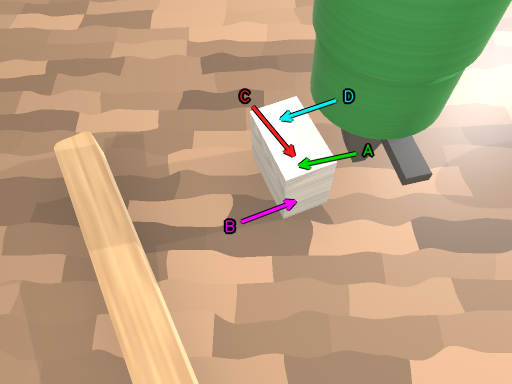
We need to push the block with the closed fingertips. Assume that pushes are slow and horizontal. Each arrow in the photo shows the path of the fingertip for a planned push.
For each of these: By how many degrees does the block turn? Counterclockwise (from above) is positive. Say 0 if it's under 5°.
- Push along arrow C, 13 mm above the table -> -9
